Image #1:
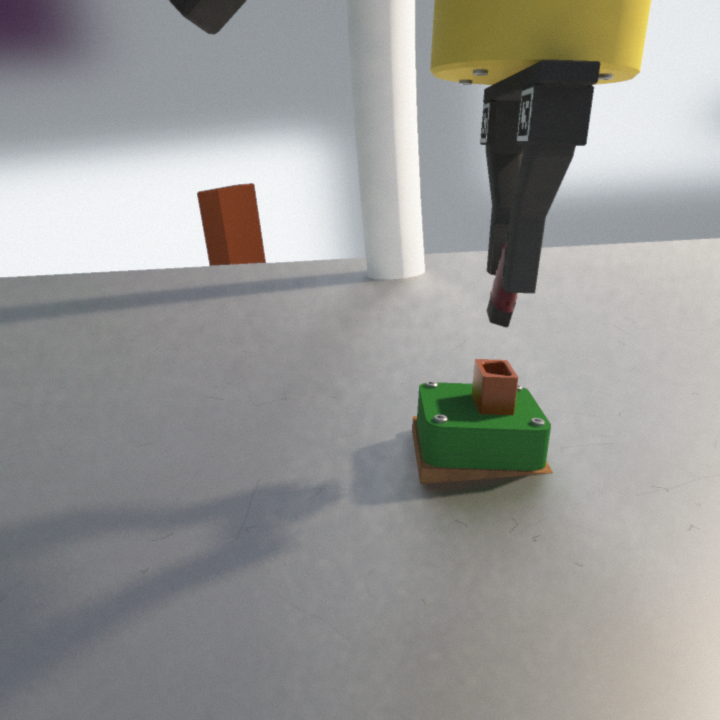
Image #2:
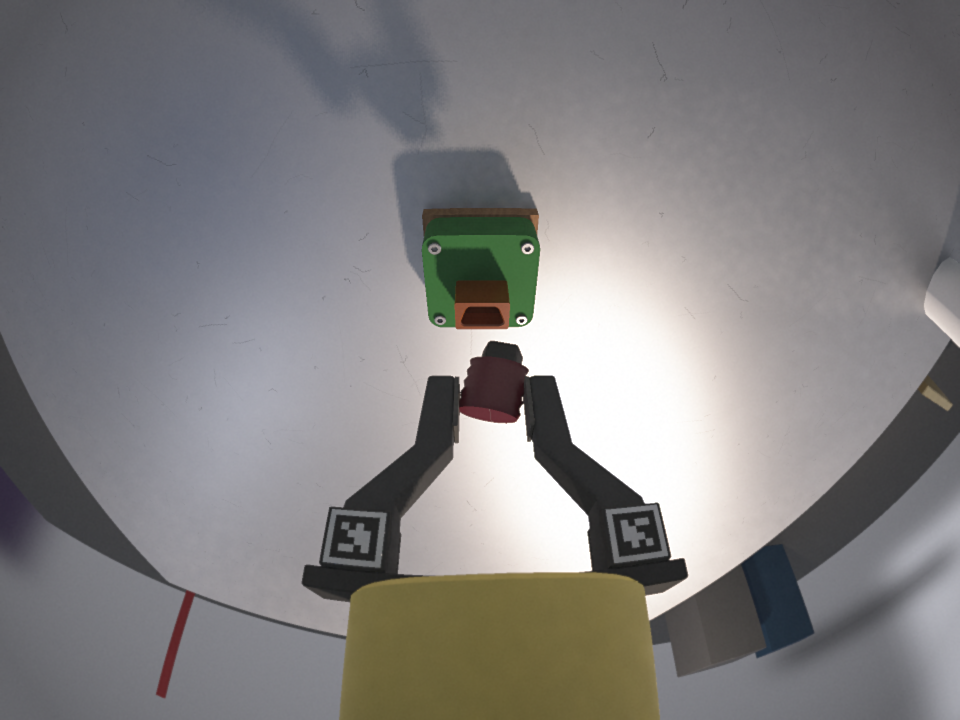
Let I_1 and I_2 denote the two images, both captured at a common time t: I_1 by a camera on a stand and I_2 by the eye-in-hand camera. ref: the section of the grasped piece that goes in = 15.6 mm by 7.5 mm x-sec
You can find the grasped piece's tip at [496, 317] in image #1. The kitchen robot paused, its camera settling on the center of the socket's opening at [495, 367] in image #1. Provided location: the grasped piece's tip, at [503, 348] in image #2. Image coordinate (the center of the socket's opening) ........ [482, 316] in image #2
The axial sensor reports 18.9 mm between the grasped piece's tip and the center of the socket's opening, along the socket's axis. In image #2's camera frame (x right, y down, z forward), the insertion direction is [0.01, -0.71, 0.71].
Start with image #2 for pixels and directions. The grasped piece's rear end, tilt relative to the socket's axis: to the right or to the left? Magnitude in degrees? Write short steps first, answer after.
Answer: Leading end at [503, 348]
20 mm back along its center line: [492, 392]
If it were straight, that would be at [506, 389]
The difference has a component of 13.8 px to the left
At about 2.94 px/mm, that's 13.8 / 2.94 = 4.7 mm
Its rear end leans asin(4.7 / 20) = 14° that way, so its leading end points to the right
=> Left, 14 degrees
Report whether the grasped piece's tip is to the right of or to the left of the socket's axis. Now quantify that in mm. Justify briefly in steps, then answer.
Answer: Leading end at [503, 348], socket at [482, 316]
Gap along the axis ≈ 18.9 mm
Pushed straight in, it lands at [501, 316]
Its miss has a component of 18.9 px to the right
Scale that way ≈ 2.46 px/mm
Offset = 18.9 / 2.46 = 7.7 mm
=> Right, 7.7 mm
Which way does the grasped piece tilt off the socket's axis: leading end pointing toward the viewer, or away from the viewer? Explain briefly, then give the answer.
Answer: If it were straight, the grasped piece would be seen about 44° from end-on
It's seen about 51° from end-on
Its rear end leans 51 - 44 = 7° away from the viewer, so its leading end points toward the viewer
=> Toward
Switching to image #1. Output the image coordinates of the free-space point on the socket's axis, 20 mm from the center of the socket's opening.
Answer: [500, 320]
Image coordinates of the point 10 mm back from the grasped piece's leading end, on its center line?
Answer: [503, 296]
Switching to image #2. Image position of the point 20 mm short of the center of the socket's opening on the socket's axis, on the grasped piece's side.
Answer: [482, 350]
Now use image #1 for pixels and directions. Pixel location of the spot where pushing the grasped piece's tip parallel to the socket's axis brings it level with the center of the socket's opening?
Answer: [492, 361]
